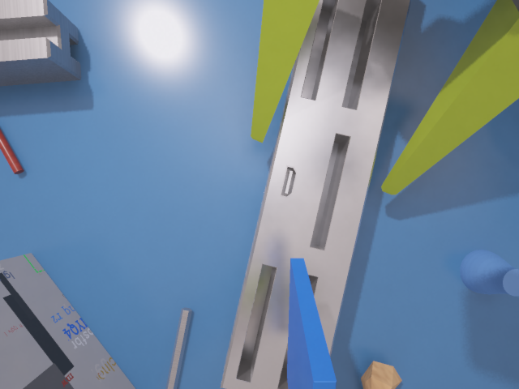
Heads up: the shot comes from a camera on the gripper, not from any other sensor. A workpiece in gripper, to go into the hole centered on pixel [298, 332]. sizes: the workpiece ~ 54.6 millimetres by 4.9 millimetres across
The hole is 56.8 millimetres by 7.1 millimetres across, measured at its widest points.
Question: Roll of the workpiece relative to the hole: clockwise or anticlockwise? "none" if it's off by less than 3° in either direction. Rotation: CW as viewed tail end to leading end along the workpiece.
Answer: anticlockwise

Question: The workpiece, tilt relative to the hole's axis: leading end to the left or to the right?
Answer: right

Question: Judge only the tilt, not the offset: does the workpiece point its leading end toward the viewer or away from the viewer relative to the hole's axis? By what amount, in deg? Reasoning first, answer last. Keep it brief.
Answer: If it were straight, the workpiece would be seen about 21° from end-on
It's seen about 38° from end-on
Its tail end leans 38 - 21 = 17° away from the viewer, so its leading end points toward the viewer
Answer: toward, 17°

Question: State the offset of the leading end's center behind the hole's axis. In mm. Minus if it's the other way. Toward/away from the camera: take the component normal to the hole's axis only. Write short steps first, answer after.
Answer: Leading end at (294, 319), hole at (298, 332)
Gap along the axis ≈ 29.8 mm
Pushed straight in, it lands at (287, 297)
Its miss has a component of 36.9 px toward the viewer
Scale that way ≈ 2.07 px/mm
Offset = 36.9 / 2.07 = 17.8 mm
Answer: -17.8
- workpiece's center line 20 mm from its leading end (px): (300, 358)
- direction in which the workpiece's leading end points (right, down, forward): [0.00, -0.29, 0.96]
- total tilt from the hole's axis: 18°
